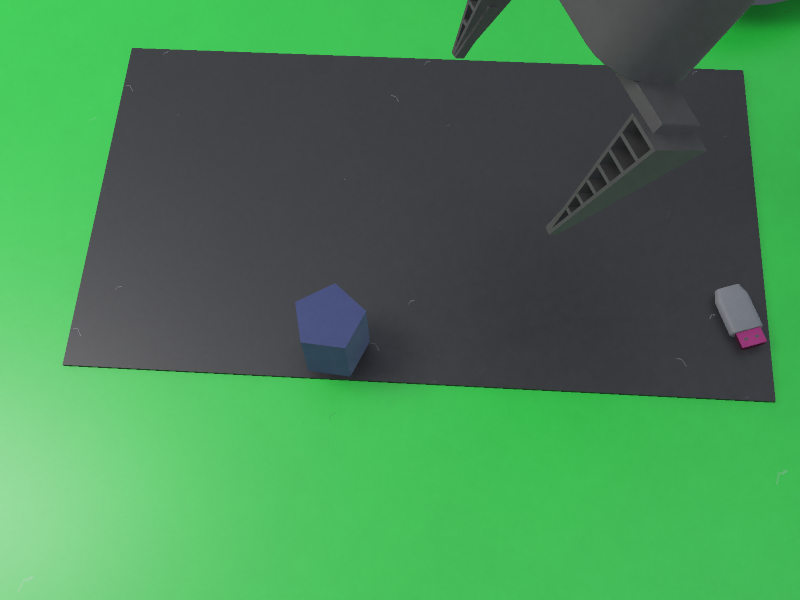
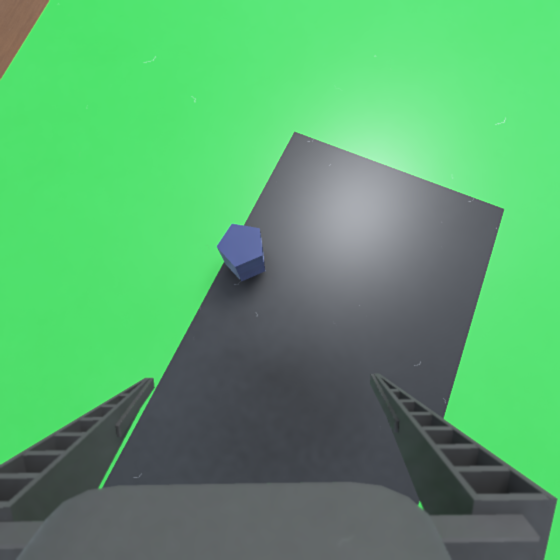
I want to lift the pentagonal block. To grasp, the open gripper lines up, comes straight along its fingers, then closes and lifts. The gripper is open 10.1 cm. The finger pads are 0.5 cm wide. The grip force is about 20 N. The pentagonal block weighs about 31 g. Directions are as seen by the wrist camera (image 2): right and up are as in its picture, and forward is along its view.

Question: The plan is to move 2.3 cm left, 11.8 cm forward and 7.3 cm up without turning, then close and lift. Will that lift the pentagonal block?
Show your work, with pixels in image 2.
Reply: Open fingertips: (182, 250) and (303, 247)
Their height above the table: 2.0 cm
Way in: clear.
The fingers overlap it by 2.4 cm from their tips.
Width at the pads: 3.5 cm
Once gripped, the pads press on it head-on.
Weight: about 31 g
Center of mass: (244, 253)
The pads can hold that.
Answer: Yes.

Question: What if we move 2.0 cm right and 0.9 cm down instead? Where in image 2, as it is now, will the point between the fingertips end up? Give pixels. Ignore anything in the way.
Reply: (305, 398)

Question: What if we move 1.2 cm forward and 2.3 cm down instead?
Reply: (263, 419)

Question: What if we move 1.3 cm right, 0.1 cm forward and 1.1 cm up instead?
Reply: (289, 356)

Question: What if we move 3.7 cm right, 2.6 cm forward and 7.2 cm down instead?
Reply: (332, 497)
